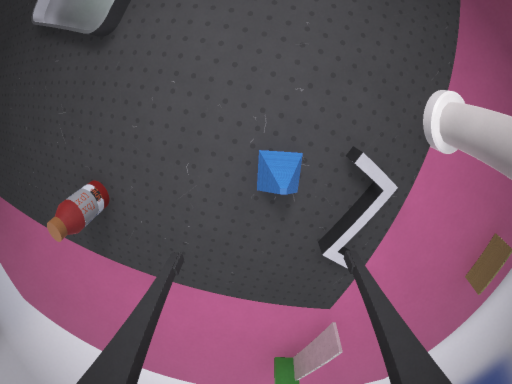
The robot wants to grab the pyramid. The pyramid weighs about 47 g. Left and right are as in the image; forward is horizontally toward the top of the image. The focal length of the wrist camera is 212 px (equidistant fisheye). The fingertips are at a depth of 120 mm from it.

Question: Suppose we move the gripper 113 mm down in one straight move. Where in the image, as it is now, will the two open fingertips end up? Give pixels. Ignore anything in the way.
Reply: (216, 182) and (309, 181)

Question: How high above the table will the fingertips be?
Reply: 33 mm

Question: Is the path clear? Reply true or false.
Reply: true
